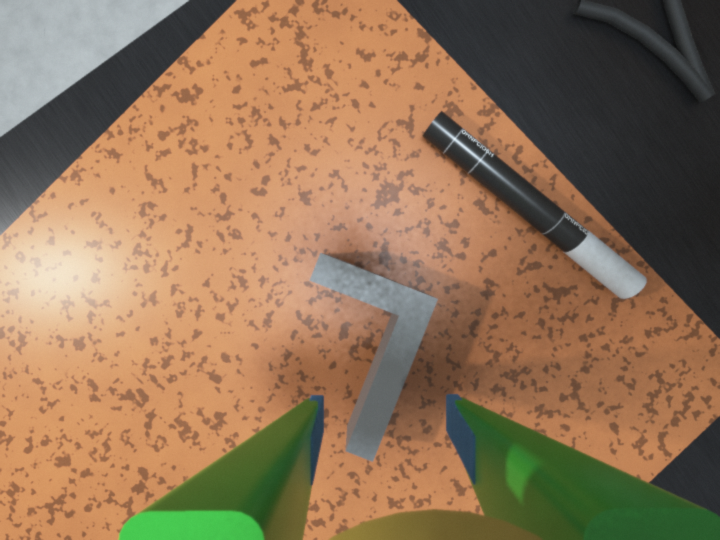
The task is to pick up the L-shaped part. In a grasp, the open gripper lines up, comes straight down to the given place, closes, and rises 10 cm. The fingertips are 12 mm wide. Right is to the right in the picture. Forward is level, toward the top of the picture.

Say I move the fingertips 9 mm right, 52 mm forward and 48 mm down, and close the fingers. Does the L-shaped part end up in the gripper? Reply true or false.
false
